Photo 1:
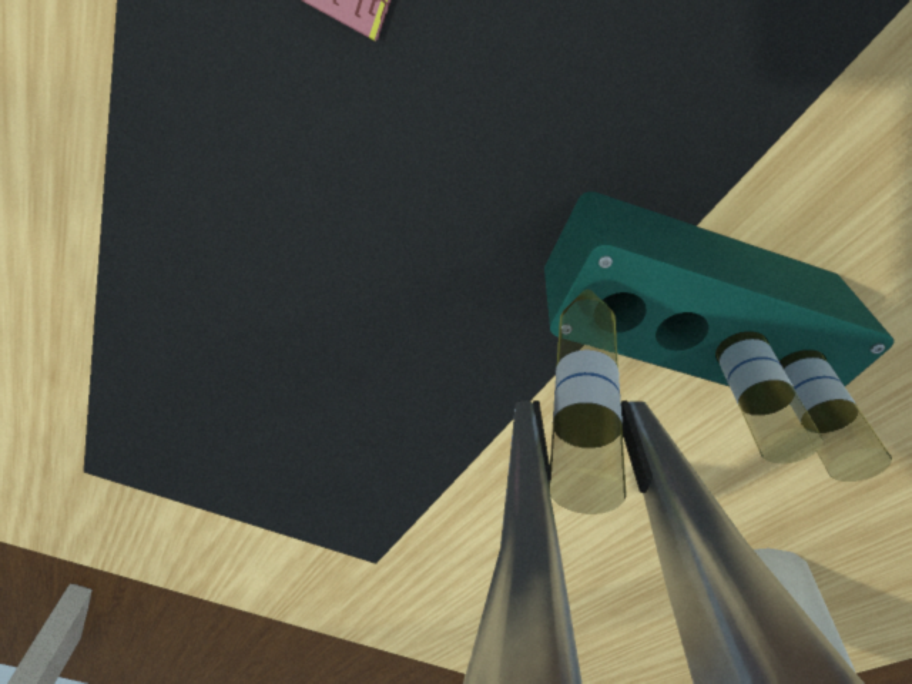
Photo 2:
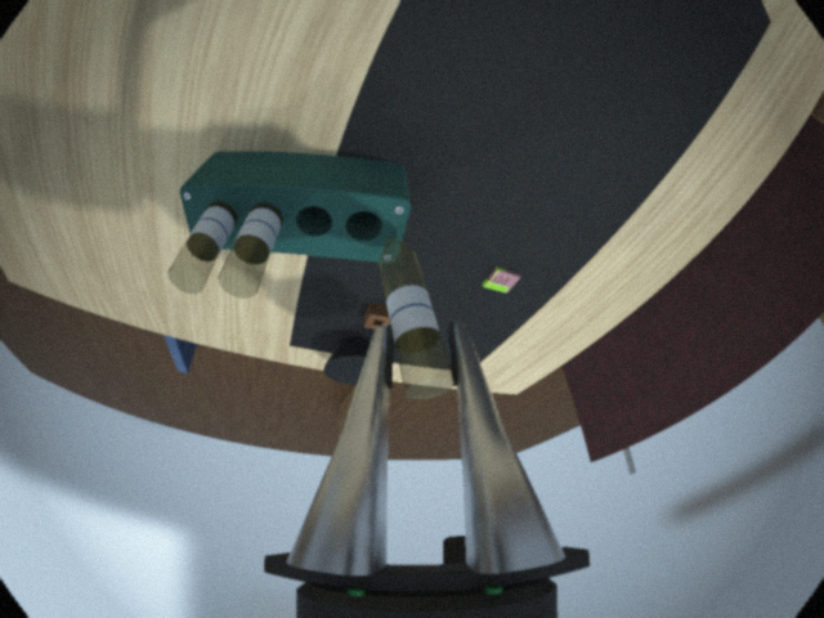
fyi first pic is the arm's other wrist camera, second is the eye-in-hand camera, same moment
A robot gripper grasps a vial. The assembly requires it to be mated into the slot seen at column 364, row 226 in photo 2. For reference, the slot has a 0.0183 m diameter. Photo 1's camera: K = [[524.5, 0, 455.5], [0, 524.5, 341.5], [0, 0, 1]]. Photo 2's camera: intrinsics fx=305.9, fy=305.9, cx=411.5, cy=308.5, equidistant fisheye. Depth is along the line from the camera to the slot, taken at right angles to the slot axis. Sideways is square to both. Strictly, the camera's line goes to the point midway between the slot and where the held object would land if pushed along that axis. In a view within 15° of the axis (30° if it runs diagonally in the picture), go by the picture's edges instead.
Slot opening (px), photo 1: (619, 313)
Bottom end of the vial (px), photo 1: (587, 294)
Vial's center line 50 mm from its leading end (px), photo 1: (586, 397)
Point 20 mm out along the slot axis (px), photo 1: (629, 350)
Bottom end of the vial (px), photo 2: (392, 239)
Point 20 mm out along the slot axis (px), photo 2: (362, 253)
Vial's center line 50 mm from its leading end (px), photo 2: (412, 318)
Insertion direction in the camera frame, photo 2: [-0.08, -0.78, 0.62]
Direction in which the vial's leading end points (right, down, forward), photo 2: [-0.20, -0.77, 0.60]
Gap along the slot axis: 1.9 mm
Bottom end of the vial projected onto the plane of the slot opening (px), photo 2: (392, 237)
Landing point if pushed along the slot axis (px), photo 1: (586, 291)
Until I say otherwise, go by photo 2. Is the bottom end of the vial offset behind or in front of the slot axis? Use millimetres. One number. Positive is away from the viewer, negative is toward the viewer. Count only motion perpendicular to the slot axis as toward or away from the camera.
6.9
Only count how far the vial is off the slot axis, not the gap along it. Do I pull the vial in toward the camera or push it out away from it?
Pull it in toward the camera, 6.9 mm.
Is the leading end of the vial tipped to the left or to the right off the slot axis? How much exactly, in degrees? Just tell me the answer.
Left, 7 degrees
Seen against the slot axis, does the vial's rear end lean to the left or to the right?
Right
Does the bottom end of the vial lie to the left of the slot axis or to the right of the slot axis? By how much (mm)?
Right, 14.2 mm
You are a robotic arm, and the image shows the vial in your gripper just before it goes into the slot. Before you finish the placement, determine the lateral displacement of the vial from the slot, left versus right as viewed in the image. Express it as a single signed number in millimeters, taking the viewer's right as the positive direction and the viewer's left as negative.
+14.2 mm
